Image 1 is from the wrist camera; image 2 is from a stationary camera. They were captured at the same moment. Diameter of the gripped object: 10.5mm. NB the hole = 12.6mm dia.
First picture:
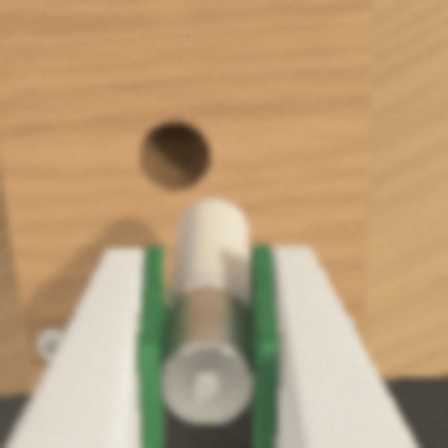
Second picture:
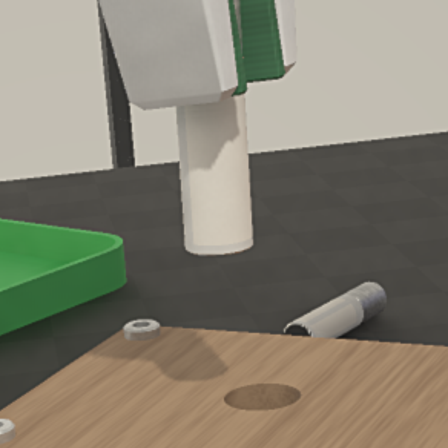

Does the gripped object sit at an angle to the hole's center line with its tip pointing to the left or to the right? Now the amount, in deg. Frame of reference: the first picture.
1° right
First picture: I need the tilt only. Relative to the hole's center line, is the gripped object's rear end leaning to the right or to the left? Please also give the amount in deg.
1° left
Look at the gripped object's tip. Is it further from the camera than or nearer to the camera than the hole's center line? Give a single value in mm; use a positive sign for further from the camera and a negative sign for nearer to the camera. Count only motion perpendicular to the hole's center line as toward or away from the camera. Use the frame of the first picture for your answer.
+2
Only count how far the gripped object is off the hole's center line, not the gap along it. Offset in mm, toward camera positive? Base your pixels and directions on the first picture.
-2 mm
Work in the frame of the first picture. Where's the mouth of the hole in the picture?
x=175, y=156
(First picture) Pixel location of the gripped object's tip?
x=212, y=231
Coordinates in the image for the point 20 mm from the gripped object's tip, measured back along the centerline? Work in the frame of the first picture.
x=209, y=290
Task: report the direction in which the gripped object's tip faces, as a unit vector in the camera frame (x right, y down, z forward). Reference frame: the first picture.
[0.07, -0.47, 0.88]
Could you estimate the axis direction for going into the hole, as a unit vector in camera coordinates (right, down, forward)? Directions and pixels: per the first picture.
[0.05, -0.47, 0.88]
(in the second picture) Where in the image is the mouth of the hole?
x=262, y=396
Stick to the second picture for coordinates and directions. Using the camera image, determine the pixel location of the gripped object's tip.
x=219, y=248
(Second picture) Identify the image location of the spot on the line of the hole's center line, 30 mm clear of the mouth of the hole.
x=251, y=217
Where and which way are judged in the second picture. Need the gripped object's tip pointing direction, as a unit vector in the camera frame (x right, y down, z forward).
[0.08, 0.94, 0.32]
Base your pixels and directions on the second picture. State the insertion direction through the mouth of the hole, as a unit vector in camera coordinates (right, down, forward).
[0.09, 0.94, 0.34]
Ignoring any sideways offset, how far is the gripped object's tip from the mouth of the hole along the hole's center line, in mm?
27 mm
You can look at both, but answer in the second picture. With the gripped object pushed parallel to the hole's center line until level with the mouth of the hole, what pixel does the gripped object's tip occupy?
x=230, y=408
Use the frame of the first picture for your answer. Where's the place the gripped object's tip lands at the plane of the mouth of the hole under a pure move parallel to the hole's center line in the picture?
x=211, y=171
